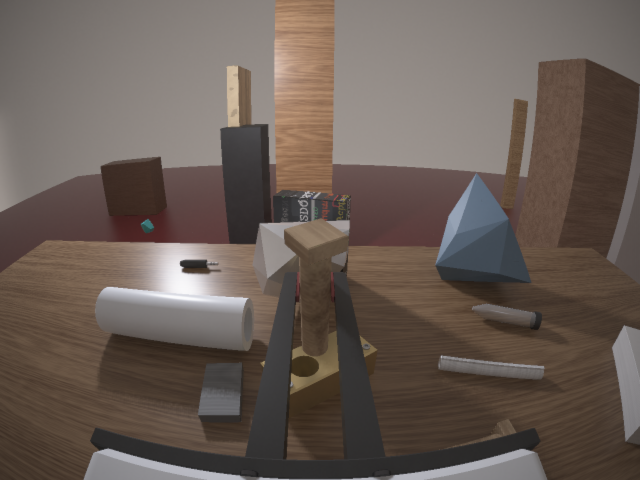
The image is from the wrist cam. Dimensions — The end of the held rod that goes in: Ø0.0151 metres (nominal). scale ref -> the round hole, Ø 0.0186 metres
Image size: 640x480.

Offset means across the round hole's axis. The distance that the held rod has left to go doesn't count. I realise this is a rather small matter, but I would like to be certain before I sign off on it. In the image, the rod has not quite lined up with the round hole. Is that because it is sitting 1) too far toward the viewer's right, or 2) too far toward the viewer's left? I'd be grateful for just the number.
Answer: 1
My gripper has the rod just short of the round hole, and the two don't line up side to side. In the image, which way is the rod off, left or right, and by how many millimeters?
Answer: Right, 6.7 mm
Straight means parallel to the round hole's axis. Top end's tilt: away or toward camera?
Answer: toward
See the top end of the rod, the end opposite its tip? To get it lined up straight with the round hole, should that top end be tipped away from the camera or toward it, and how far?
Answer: Away from the camera, 6 degrees.
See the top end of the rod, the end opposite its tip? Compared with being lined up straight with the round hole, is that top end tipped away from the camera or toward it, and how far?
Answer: Toward the camera, 6 degrees.
